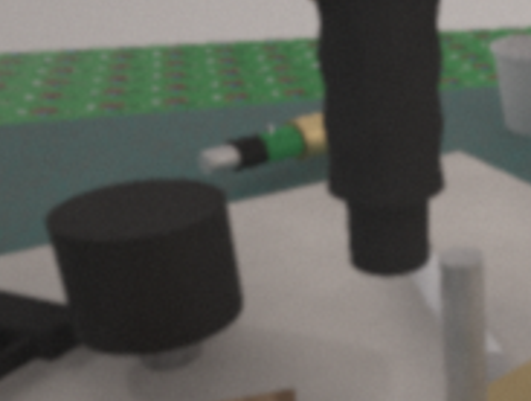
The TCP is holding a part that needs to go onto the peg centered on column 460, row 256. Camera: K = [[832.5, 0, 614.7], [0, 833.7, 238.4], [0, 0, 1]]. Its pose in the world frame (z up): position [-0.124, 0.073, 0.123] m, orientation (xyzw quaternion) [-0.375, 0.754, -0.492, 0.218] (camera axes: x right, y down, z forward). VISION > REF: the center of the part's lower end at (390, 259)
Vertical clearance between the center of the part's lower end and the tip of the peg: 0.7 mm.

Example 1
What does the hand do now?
Move the part 11.7 mm to the right and 0.8 mm away from the viewer. Then push it straight on.
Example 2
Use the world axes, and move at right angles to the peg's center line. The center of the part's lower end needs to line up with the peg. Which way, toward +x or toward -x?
-x
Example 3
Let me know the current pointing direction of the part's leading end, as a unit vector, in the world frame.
[0.02, 0.02, -1.00]
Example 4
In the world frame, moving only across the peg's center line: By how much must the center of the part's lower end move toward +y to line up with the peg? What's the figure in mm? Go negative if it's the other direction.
-10.9
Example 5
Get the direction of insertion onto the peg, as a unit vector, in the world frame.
[0.00, 0.00, -1.00]
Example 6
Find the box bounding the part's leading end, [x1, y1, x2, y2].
[349, 242, 430, 277]
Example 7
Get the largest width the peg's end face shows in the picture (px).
45
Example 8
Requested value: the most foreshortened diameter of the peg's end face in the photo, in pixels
20
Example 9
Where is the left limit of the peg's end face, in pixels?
(438, 257)
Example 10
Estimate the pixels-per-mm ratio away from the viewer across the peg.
2.6
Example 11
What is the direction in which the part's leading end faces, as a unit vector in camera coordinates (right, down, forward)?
[-0.07, 0.90, 0.42]
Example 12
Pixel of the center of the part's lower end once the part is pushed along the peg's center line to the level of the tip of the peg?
(390, 263)
